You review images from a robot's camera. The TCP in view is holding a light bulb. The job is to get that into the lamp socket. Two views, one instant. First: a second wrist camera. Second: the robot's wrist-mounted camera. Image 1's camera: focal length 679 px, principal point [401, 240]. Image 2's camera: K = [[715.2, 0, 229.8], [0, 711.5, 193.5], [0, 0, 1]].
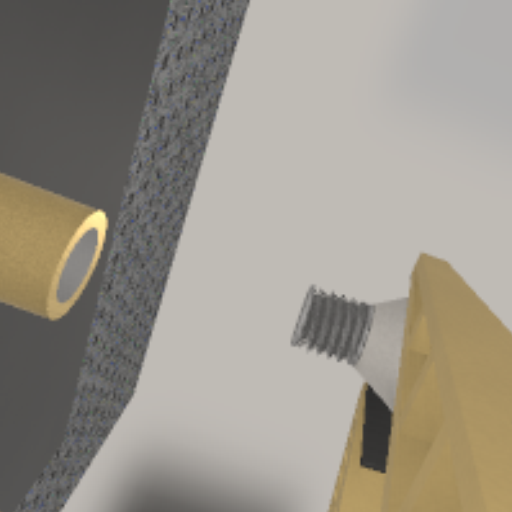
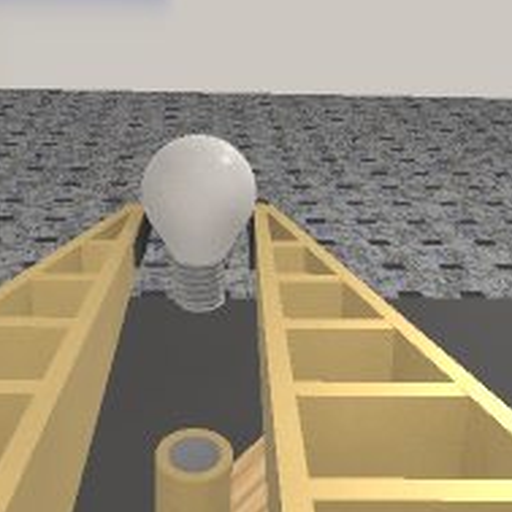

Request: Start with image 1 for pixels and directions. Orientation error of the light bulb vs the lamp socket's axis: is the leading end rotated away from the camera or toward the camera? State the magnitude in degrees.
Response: toward, 1°
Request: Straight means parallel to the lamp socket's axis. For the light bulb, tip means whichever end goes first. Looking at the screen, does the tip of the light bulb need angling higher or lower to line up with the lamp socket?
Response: Higher
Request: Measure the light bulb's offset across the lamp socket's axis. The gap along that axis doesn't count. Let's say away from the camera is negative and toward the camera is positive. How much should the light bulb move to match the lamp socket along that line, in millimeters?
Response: +8.7 mm
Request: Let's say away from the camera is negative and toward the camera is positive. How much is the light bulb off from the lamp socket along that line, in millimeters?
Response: -8.7 mm
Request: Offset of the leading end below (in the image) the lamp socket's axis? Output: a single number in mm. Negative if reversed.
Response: -5.2
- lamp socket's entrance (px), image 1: [78, 265]
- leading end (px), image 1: [300, 314]
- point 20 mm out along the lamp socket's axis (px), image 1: [199, 309]
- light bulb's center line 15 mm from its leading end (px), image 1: [379, 340]
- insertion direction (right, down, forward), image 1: [-0.92, -0.37, -0.13]
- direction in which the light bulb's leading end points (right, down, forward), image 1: [-0.93, -0.33, -0.15]
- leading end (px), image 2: [200, 300]
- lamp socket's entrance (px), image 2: [194, 453]
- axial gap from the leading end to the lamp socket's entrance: 35.8 mm
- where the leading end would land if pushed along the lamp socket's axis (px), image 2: [197, 426]
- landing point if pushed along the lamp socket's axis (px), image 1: [105, 241]
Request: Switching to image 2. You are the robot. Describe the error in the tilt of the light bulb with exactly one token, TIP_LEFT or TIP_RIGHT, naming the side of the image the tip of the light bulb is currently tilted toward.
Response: TIP_RIGHT
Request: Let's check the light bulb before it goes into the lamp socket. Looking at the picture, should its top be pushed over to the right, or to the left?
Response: Right
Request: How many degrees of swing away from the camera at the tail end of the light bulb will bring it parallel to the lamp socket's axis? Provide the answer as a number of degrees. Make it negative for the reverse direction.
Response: -2
